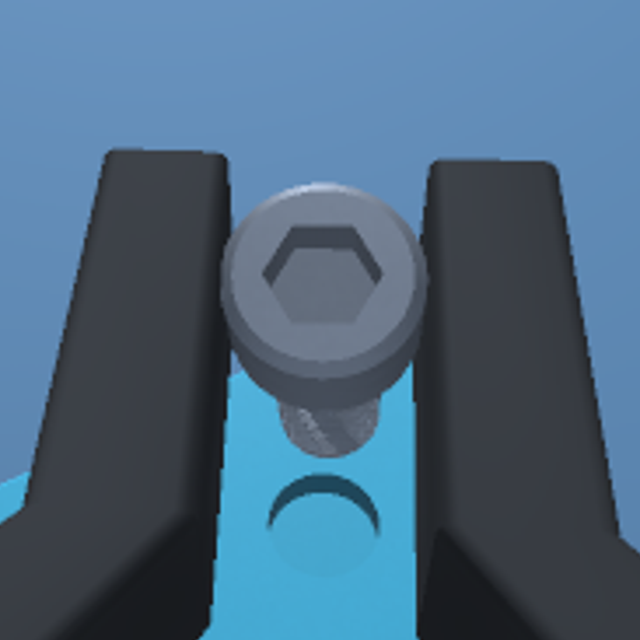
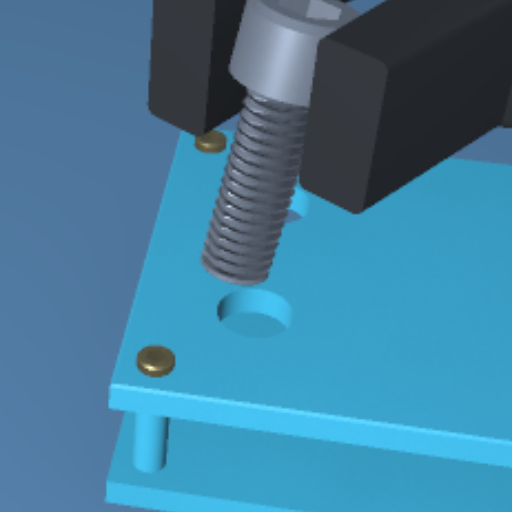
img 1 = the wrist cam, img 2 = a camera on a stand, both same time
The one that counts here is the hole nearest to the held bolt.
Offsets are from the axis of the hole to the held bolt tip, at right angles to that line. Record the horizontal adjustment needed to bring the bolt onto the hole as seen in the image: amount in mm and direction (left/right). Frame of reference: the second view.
3.8 mm right
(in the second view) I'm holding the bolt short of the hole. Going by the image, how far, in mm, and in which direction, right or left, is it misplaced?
3.8 mm, left
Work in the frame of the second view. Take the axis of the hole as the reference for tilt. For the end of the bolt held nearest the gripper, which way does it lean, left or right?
right
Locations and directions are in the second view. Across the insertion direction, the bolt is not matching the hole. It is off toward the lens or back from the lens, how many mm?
Toward the lens, 5.3 mm.
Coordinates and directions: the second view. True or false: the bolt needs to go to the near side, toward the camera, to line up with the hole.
False
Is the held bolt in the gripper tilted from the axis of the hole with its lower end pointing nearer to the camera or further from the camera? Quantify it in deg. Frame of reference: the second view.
11° nearer
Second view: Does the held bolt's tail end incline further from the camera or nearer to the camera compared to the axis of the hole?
Further
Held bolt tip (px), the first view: (329, 410)
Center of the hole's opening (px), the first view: (323, 524)
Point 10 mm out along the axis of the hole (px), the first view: (325, 479)
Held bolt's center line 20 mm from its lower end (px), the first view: (326, 346)
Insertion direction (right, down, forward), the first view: [0.04, 0.60, 0.80]
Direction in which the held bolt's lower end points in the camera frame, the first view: [0.09, 0.40, 0.91]
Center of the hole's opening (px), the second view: (255, 312)
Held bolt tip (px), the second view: (233, 268)
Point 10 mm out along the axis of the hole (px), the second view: (262, 258)
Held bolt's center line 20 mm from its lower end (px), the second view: (272, 136)
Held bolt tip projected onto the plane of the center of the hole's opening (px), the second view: (226, 333)
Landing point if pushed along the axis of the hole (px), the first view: (326, 465)
